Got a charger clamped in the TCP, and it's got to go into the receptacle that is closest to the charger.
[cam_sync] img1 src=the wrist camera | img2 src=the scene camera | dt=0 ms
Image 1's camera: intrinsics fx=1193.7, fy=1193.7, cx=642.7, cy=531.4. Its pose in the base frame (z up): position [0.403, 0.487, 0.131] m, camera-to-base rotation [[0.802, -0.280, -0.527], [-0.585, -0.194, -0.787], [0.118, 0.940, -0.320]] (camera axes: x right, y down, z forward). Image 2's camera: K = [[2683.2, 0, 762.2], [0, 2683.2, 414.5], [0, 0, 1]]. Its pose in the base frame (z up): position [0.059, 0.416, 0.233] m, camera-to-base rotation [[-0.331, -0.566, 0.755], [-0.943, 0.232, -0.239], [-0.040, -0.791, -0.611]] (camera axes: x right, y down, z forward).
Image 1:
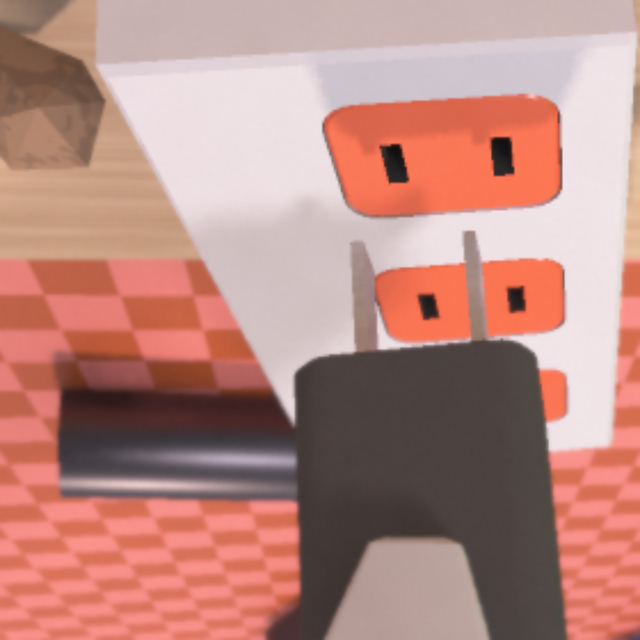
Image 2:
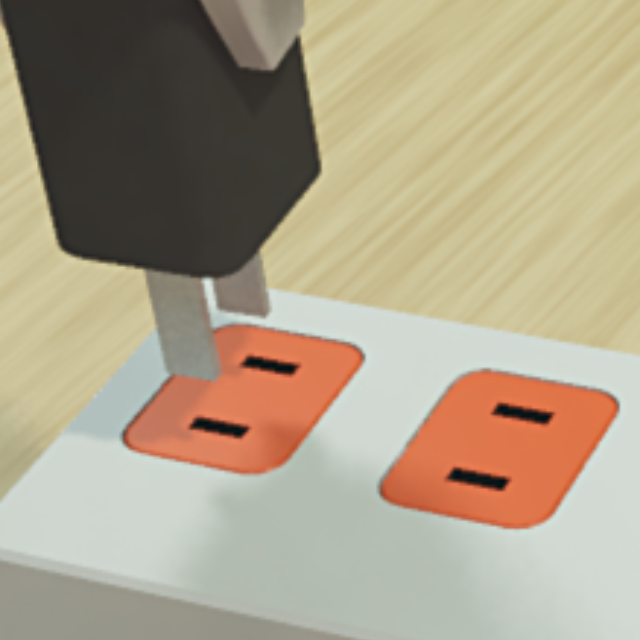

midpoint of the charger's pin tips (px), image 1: (417, 249)
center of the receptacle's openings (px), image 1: (448, 160)
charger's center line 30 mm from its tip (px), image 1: (433, 488)
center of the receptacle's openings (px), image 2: (245, 396)
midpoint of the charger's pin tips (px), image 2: (220, 344)
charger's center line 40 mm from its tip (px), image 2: (158, 40)
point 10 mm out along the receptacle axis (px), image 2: (231, 328)
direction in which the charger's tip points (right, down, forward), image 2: [0.04, 0.79, 0.61]
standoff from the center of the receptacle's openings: 11 mm
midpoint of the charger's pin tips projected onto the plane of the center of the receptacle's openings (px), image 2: (235, 419)
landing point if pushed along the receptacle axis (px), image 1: (411, 169)
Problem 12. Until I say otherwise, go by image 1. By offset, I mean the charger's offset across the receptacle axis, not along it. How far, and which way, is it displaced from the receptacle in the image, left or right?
4 mm left
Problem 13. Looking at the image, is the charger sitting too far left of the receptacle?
Yes
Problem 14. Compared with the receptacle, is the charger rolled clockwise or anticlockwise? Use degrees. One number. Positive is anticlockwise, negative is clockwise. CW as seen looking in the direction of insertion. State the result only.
2
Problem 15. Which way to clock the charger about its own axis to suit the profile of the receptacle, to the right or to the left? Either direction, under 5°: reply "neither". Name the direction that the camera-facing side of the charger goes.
neither
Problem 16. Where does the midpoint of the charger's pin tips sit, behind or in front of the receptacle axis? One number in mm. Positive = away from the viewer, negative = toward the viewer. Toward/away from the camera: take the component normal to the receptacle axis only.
1
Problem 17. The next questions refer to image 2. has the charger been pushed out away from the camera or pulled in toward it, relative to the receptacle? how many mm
pulled in toward the camera, 4 mm
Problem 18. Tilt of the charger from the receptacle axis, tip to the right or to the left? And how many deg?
0°
